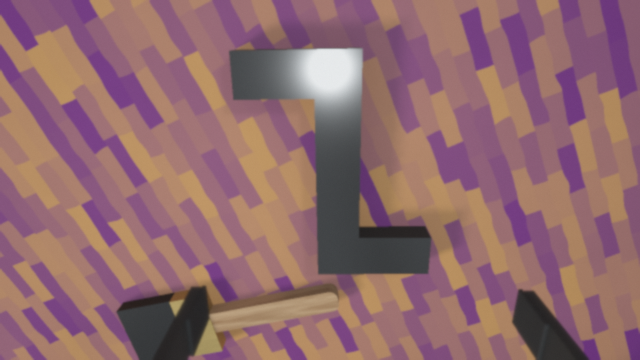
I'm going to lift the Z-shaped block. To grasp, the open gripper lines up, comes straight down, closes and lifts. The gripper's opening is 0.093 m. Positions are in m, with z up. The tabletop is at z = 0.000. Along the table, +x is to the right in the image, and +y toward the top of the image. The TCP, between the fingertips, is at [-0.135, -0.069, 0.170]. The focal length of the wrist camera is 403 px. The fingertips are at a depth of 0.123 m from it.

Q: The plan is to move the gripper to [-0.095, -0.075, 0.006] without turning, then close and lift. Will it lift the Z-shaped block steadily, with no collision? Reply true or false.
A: false

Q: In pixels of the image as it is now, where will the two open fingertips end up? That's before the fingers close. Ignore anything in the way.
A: [331, 161] and [466, 162]
